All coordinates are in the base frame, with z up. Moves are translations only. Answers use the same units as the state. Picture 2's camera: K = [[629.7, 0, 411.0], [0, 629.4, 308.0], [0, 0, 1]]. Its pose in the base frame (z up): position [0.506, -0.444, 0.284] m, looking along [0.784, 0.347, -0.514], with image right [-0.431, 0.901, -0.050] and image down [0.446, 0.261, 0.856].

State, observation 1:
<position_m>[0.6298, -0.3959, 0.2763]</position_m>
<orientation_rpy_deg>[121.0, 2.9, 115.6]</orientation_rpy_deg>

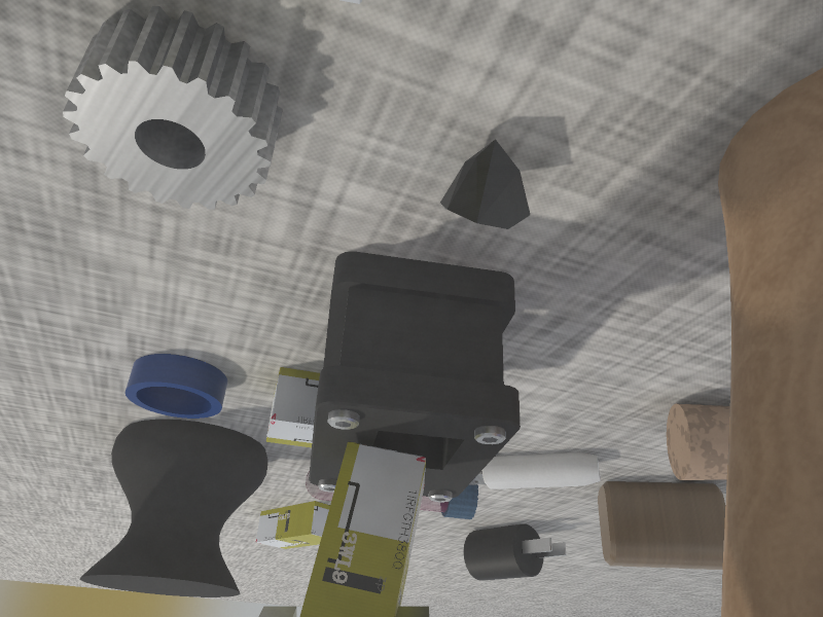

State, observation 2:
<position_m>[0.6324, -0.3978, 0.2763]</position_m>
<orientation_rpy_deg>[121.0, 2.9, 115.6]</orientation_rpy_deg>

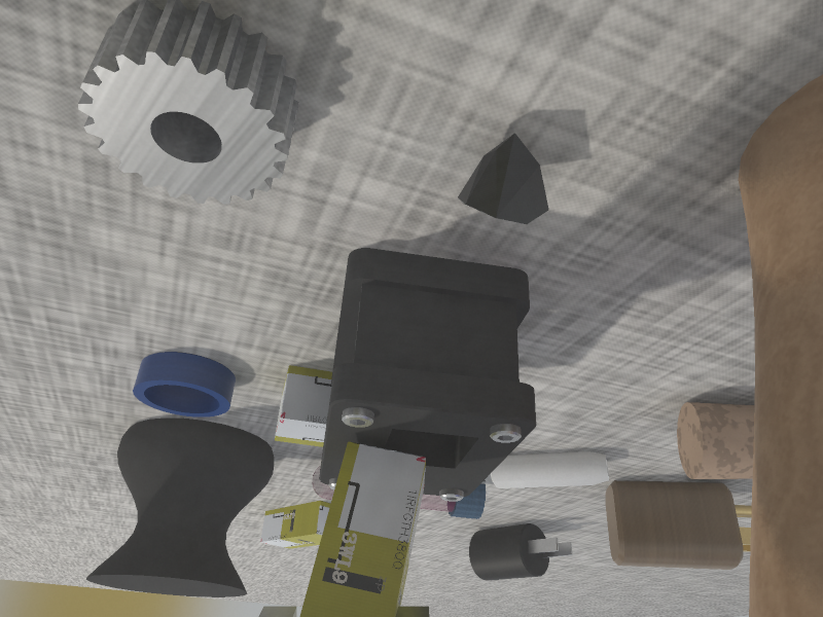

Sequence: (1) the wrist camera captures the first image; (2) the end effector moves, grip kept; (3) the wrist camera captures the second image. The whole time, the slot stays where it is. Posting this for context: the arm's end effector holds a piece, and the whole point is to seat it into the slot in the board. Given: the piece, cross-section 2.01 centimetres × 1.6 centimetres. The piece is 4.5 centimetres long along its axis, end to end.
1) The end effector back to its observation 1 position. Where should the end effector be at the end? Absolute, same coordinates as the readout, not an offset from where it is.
[0.6298, -0.3959, 0.2763]

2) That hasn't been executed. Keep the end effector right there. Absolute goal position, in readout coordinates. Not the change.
[0.6324, -0.3978, 0.2763]
